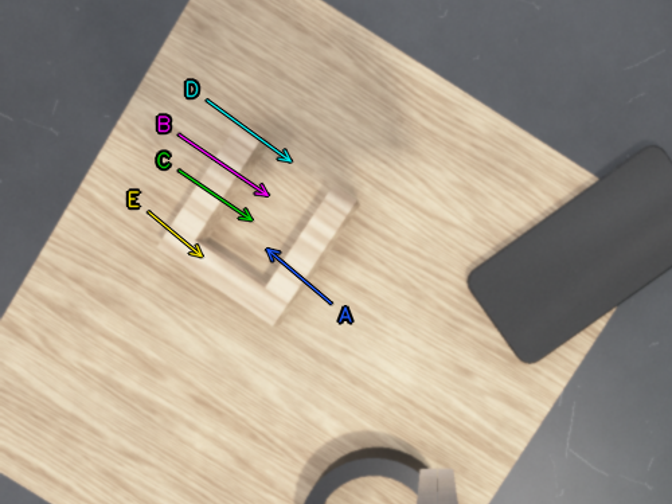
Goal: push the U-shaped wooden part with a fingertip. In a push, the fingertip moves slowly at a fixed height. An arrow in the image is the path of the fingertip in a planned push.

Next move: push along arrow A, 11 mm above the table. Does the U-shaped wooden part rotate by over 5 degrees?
No.
